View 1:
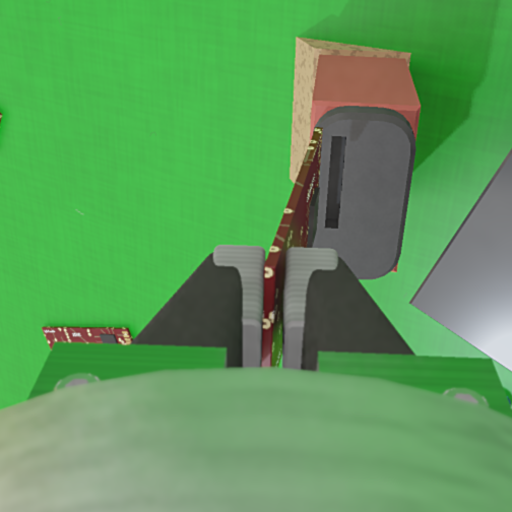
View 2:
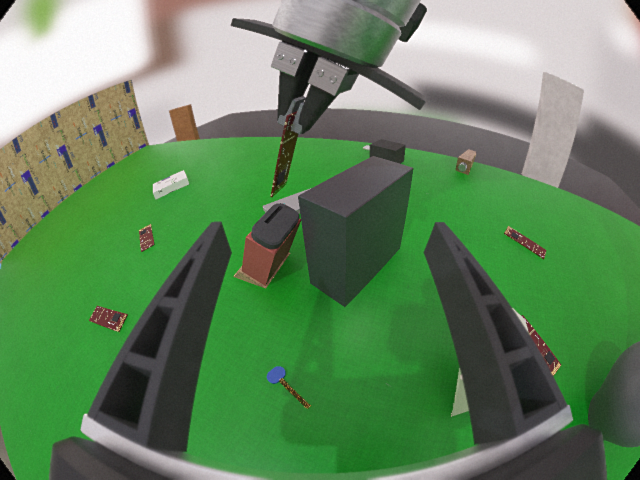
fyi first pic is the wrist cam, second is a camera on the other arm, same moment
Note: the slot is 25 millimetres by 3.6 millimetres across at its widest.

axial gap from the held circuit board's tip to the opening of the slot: 1.76 cm
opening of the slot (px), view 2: (274, 214)
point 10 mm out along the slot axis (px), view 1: (334, 199)
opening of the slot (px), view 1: (335, 184)
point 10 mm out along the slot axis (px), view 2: (276, 205)
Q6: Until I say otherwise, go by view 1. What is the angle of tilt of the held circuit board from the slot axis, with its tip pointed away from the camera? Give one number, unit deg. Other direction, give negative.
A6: 1
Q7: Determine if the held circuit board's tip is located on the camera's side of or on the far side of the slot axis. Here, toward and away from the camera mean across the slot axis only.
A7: camera's side
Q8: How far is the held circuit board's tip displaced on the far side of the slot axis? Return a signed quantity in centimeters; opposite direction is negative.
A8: -0.86
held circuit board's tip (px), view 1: (315, 176)
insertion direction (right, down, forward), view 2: [-0.32, 0.61, 0.73]
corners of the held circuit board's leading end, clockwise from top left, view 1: (315, 126), (323, 127), (316, 223), (309, 223)
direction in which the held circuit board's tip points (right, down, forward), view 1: [0.17, -0.49, 0.85]
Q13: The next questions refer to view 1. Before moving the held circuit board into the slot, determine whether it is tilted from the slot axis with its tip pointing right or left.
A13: right
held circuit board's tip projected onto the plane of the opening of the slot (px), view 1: (318, 150)
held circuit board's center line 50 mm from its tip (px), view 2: (290, 133)
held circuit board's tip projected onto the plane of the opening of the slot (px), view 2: (274, 206)
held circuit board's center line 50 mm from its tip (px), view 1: (283, 283)
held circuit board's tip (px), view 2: (278, 190)
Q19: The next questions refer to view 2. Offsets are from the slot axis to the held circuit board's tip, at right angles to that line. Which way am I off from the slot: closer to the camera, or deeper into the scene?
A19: Deeper into the scene.
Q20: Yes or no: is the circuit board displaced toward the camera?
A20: No
